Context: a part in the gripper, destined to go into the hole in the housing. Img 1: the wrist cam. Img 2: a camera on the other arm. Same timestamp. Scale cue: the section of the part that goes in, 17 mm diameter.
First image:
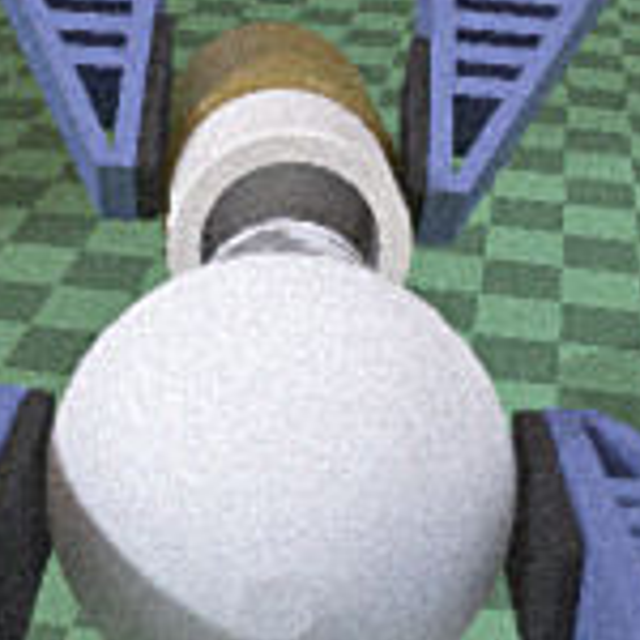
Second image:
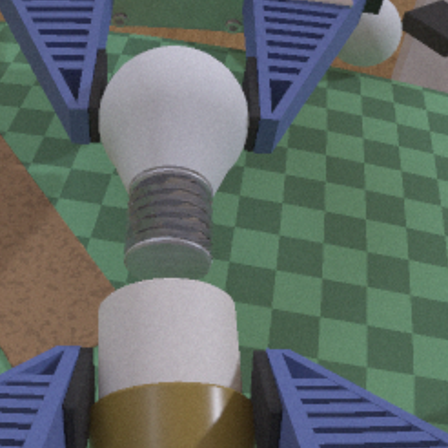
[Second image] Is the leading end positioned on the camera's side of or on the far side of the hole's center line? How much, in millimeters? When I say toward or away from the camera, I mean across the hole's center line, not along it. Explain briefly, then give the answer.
The second image: leading end at x=167, y=266, hole at x=166, y=310
The first image: leading end at x=288, y=303, hole at x=290, y=249
Let g be the gap along the axis, d the offset away from the second image's camera, and s the offset to the right in the second image
s ≈ 0.5 mm
In the second image it looks 8.3 mm out along the axis: 0.89 g - 0.45 d = 8.3
In the first image it looks 4.9 mm out along the axis: 0.32 g + 0.92 d - 0.24 s = 4.9
Solving: g = 10.3 mm, d = 1.9 mm
Final answer: Far side, 1.9 mm
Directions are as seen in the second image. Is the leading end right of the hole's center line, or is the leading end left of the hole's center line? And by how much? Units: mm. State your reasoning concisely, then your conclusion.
Leading end at x=167, y=266, hole at x=166, y=310
Gap along the axis ≈ 10.2 mm
Pushed straight in, it lands at x=169, y=315
Its miss has a component of 3.0 px right
Scale that way ≈ 5.65 px/mm
Offset = 3.0 / 5.65 = 0.5 mm
Final answer: Right, 0.5 mm
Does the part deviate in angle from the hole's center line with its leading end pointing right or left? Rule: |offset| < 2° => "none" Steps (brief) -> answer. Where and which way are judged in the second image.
Leading end at x=167, y=266
50 mm back along its center line: x=175, y=79
If it were straight, that would be at x=160, y=78
The difference has a component of 14.7 px right
At about 4.36 px/mm, that's 14.7 / 4.36 = 3.4 mm
Its back end leans asin(3.4 / 50) = 4° that way, so its leading end points left
Final answer: Left
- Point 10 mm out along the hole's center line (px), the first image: x=296, y=283
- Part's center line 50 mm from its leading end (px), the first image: x=277, y=585
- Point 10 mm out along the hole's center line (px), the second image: x=164, y=261
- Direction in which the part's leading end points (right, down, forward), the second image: [-0.01, 0.89, -0.46]
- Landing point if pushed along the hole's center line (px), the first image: x=283, y=267
